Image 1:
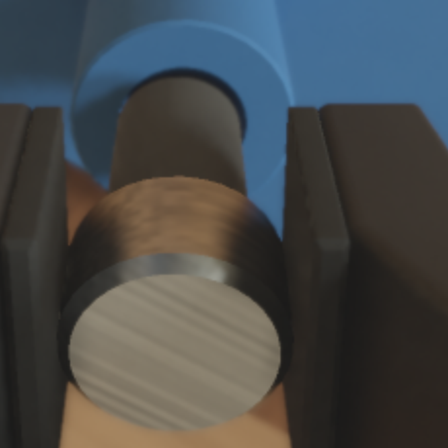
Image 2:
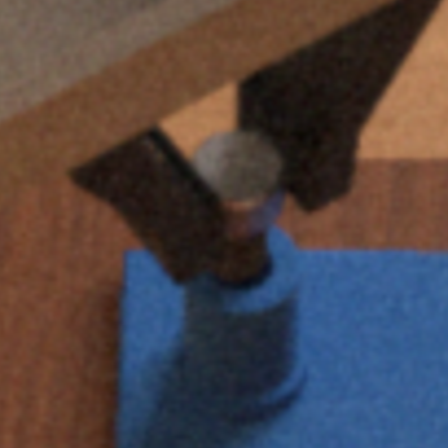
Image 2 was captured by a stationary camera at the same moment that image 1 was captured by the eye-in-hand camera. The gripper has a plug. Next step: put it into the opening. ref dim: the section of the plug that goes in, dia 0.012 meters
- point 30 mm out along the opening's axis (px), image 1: x=185, y=340
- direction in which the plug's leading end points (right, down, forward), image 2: [0.08, 0.57, 0.82]
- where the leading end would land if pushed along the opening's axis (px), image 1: x=178, y=116
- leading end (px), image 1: x=178, y=129
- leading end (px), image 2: x=235, y=253
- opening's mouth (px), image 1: x=182, y=124
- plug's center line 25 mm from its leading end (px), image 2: x=237, y=176
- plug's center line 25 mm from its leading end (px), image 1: x=175, y=320
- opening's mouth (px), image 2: x=240, y=264
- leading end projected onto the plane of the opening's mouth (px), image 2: x=235, y=261
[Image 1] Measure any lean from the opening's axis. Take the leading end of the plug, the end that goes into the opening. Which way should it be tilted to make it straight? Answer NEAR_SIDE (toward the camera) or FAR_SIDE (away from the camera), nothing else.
FAR_SIDE
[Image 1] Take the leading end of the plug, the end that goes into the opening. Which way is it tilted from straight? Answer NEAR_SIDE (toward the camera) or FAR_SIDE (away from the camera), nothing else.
NEAR_SIDE
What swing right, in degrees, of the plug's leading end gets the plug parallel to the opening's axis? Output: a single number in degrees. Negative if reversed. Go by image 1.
-1
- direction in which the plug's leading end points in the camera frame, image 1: [0.01, -0.47, 0.88]
